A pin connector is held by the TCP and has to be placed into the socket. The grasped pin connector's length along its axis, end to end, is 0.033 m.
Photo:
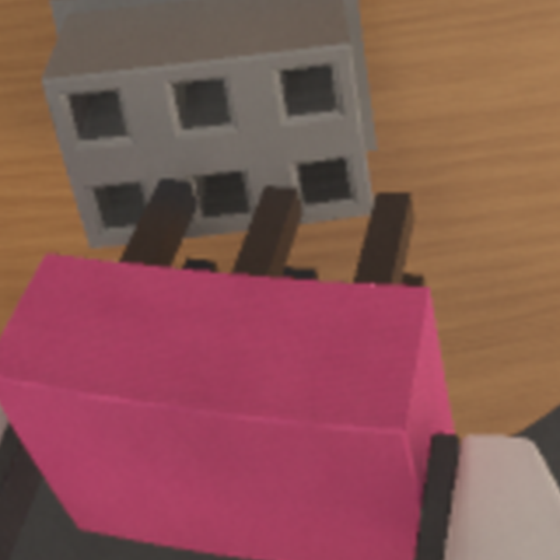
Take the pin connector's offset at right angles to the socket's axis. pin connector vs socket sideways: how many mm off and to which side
9.0 mm, right
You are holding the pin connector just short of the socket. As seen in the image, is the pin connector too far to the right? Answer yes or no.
Yes
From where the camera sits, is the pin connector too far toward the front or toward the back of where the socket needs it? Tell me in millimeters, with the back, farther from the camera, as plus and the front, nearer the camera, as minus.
+5.7 mm
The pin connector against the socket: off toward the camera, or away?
away
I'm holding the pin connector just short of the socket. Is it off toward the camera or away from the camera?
It's off away from the camera.
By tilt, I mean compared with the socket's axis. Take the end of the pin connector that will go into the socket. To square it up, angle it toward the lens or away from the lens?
Away from the lens
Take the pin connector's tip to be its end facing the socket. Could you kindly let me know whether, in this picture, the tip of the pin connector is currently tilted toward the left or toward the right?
The tip is tilted toward the right.
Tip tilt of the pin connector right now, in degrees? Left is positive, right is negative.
-16°
